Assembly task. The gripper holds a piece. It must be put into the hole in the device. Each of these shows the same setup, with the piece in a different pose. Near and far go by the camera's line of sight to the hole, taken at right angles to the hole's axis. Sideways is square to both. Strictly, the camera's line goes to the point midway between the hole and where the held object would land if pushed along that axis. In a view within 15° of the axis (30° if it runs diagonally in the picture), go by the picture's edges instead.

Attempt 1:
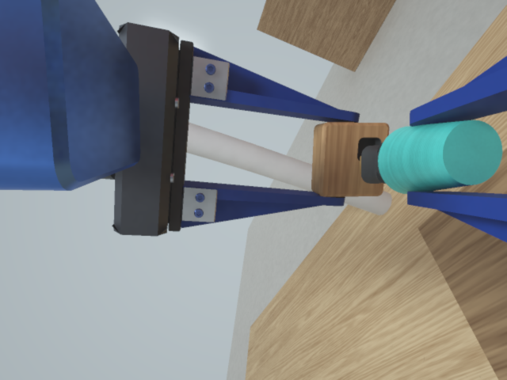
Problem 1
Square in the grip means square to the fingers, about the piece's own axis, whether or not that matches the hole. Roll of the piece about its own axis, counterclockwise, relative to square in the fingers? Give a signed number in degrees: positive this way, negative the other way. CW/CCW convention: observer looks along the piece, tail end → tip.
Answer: 0

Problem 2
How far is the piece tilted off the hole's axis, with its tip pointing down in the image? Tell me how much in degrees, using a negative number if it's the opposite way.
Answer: 8

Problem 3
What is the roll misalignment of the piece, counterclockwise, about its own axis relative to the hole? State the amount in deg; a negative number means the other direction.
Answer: 0

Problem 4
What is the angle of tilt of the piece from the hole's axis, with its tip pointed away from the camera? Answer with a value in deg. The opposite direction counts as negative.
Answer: 3

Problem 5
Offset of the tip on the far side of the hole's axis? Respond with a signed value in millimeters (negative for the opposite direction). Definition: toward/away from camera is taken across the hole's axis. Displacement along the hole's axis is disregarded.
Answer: 1.1
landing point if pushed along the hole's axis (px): [368, 165]

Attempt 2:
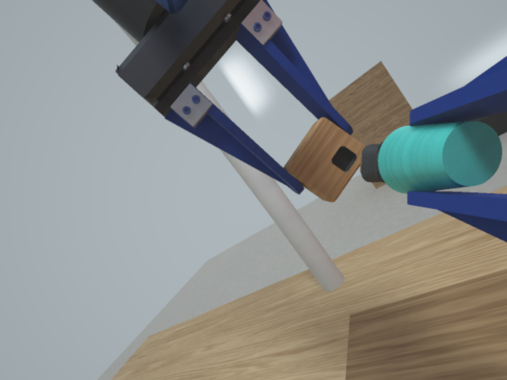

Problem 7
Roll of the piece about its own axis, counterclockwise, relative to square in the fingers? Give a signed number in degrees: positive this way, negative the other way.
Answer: 0

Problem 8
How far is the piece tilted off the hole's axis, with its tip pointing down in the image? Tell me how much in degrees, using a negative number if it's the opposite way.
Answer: -1

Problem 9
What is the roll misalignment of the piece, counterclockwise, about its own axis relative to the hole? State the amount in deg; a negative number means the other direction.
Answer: 35

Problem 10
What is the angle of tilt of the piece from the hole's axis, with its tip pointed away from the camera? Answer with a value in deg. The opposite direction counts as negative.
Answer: 0

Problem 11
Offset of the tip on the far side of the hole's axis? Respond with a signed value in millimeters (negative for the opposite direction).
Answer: 6.2
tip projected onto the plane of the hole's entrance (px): [355, 165]

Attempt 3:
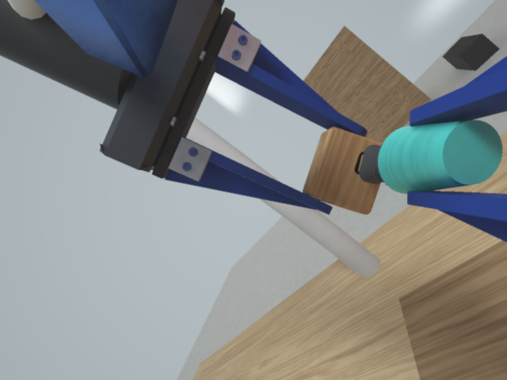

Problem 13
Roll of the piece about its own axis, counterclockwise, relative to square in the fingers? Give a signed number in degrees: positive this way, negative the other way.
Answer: -12

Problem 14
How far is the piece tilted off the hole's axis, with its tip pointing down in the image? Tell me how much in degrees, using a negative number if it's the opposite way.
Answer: 0

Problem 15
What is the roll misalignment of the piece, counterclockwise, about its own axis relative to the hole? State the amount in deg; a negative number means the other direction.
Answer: 6

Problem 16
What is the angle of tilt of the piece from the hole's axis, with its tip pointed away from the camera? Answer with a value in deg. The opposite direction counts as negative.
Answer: 0

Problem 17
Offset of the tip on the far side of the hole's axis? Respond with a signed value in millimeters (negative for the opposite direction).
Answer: 0.3
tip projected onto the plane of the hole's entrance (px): [368, 165]

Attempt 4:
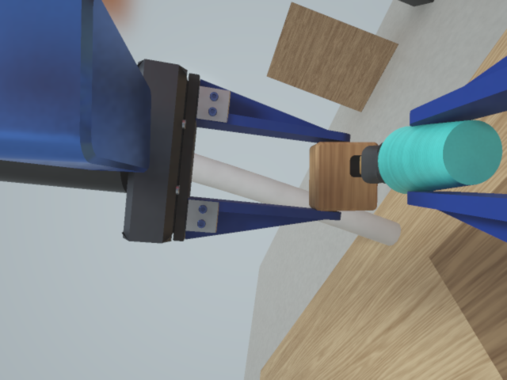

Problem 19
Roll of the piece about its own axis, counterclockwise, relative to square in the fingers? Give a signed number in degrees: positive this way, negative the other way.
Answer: 0

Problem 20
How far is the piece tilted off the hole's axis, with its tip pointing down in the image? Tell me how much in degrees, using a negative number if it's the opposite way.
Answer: 0

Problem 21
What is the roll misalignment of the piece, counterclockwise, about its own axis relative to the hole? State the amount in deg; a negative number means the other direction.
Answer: 0

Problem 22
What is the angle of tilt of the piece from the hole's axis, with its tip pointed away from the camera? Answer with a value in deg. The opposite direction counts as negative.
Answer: 0

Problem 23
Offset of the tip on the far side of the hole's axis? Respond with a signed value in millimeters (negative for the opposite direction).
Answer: 0.0
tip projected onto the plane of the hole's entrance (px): [360, 166]

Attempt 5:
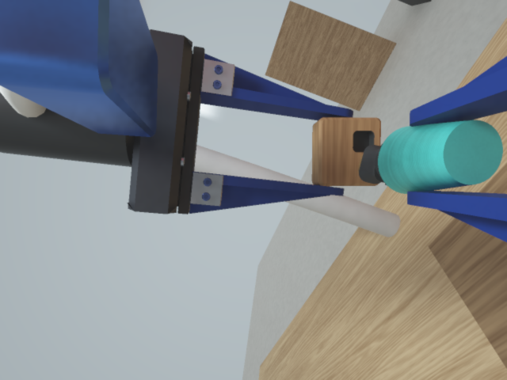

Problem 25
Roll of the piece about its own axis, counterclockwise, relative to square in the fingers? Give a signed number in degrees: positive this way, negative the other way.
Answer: -13

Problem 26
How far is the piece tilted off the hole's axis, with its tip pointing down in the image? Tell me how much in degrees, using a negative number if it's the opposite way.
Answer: 0

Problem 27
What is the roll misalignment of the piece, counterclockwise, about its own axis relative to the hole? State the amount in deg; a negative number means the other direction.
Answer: -13

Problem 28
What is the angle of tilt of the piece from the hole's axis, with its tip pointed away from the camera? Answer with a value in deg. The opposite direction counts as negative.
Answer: 0

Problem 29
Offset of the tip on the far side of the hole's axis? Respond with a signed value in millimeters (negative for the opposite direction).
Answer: -5.8
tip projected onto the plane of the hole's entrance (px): [358, 166]

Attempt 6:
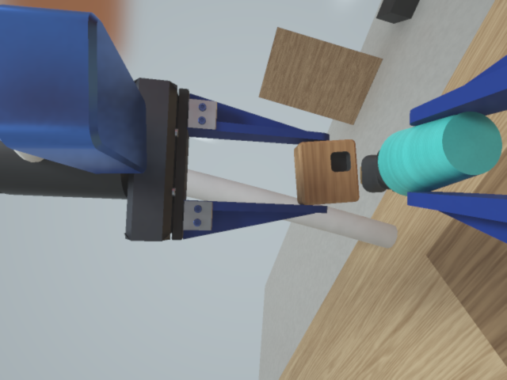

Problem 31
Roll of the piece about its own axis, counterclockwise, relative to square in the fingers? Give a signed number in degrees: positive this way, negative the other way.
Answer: 0

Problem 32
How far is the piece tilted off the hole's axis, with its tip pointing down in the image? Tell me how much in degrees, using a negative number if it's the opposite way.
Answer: 3

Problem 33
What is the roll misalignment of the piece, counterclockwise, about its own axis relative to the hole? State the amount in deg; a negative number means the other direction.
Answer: -4

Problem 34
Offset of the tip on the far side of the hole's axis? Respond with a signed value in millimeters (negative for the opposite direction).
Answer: 3.3
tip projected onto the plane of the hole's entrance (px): [351, 179]

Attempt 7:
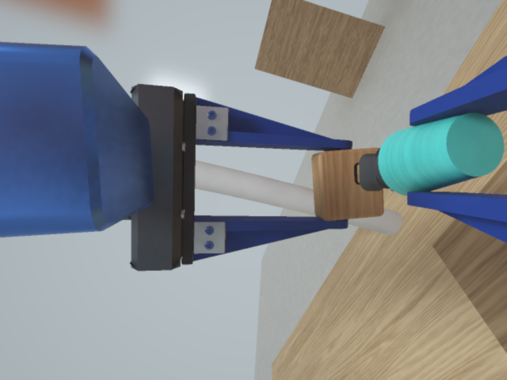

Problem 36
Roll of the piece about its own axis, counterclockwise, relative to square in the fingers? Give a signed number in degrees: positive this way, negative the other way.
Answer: 0

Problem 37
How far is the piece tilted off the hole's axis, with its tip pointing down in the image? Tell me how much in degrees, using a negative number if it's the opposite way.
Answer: 7

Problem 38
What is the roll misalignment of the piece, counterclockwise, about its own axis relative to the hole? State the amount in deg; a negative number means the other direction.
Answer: -4

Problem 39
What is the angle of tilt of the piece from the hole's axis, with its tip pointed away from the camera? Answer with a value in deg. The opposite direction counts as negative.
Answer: -1

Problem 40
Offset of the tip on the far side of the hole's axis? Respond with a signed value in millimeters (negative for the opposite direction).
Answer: -3.2
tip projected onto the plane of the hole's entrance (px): [359, 173]

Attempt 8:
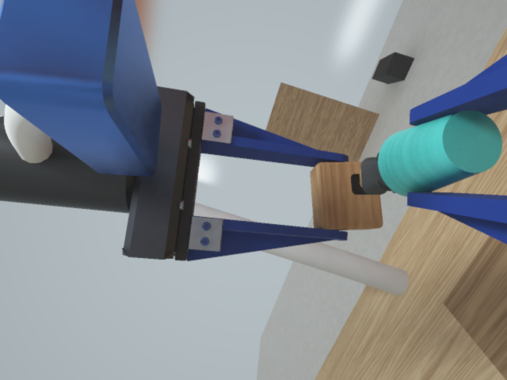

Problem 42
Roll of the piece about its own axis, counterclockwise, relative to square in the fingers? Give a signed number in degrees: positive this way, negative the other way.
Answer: 0

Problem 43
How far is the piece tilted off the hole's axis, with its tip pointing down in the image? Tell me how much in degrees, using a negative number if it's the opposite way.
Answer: -4

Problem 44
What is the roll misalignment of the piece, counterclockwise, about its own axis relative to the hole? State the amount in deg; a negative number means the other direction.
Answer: -1

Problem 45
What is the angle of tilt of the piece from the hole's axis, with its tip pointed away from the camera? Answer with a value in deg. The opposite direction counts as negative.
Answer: 2

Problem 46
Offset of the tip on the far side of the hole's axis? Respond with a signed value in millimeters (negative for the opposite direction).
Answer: -1.7
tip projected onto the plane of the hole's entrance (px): [358, 183]
